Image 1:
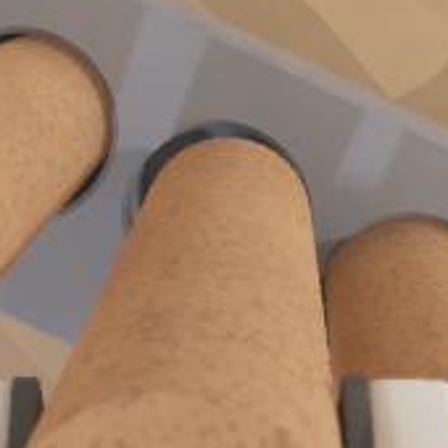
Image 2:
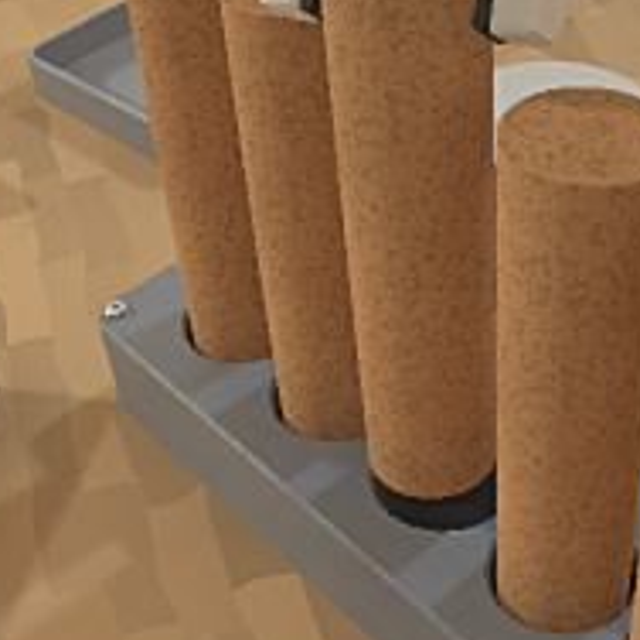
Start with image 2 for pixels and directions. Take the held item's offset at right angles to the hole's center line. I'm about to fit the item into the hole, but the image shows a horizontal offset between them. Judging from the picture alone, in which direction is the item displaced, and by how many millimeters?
Left, 2 mm.

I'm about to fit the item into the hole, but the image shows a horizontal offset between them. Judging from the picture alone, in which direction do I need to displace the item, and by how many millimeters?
Right, 2 mm.

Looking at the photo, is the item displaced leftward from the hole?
Yes
